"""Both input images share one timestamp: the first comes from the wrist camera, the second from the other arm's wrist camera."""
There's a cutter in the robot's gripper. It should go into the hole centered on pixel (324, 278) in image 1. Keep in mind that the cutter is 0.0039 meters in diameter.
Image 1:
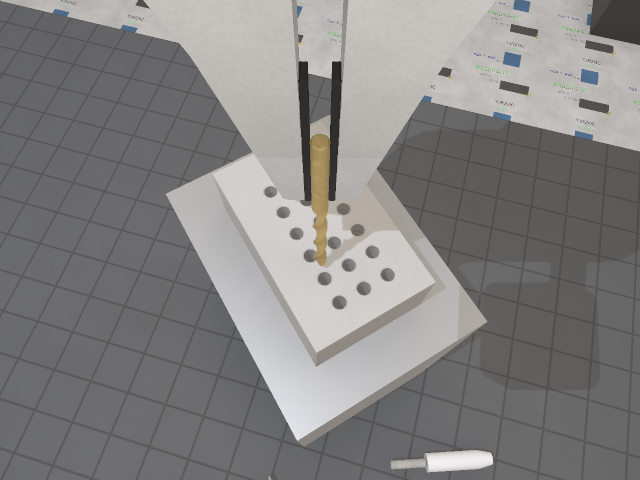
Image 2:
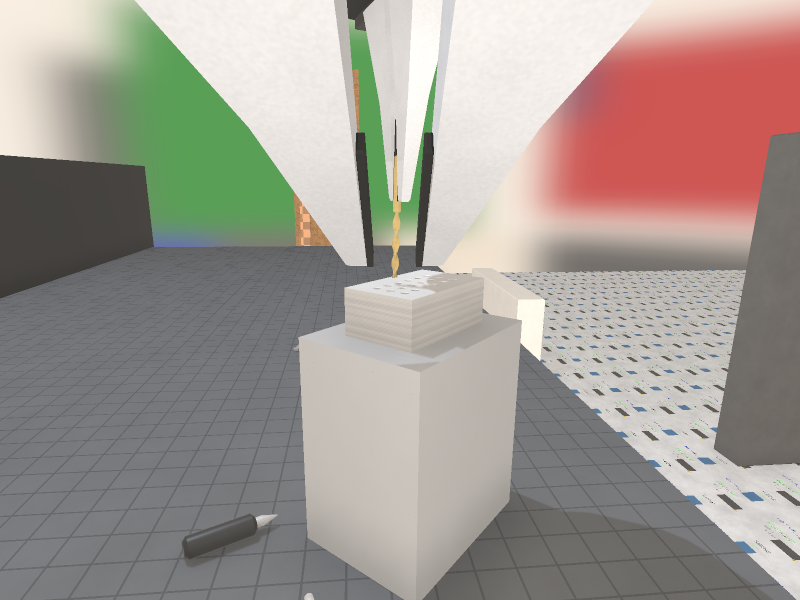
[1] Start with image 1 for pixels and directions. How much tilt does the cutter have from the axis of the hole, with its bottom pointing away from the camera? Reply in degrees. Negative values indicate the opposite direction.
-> -1.9

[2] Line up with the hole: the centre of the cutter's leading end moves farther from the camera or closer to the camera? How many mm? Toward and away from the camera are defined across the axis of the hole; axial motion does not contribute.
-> 4.0 mm closer

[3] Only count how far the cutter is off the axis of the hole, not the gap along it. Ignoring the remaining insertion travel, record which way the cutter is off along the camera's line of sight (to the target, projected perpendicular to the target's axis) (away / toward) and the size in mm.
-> Away, 4.0 mm

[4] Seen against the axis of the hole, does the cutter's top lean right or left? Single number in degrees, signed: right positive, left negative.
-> -0.7

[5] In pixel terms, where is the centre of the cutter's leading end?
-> (320, 261)

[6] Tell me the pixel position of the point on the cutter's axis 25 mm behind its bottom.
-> (320, 222)

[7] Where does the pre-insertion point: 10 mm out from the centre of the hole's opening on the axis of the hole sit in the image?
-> (325, 266)

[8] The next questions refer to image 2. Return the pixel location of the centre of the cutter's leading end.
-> (394, 277)

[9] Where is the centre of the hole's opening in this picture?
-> (388, 285)

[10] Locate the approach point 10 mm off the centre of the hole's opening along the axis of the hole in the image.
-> (388, 265)

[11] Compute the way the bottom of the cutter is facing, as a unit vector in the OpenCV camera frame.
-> [-0.03, 0.97, 0.22]

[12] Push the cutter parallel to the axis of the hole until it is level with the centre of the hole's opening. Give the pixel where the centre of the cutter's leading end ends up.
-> (394, 284)

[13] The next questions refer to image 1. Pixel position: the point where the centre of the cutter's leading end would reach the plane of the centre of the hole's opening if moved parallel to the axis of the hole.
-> (319, 265)

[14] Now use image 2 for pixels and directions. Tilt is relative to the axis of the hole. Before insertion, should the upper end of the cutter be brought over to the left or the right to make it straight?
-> left

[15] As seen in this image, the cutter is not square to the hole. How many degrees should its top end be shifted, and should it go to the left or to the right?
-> 1.6 degrees, to the left
